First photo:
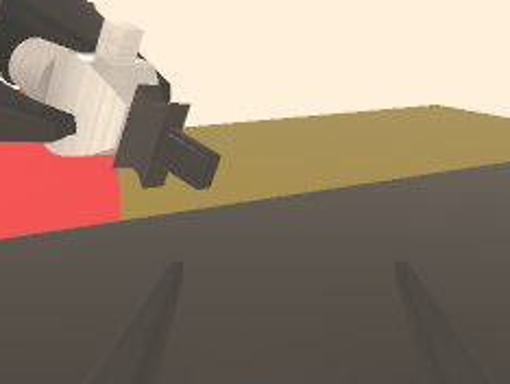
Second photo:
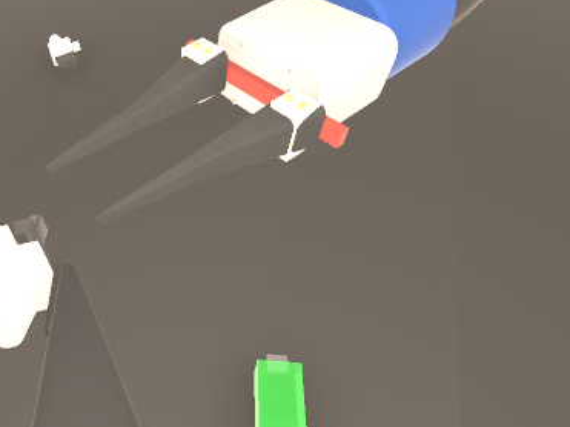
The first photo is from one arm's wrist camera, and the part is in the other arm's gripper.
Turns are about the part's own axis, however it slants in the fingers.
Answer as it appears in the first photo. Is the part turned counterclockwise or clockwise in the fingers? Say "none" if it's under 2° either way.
clockwise
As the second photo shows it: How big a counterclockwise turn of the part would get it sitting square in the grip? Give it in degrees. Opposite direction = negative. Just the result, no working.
-16
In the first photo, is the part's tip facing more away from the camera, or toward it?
toward
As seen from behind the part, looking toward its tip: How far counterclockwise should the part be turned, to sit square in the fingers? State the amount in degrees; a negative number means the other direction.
-16
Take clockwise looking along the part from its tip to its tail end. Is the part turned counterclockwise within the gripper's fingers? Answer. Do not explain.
no
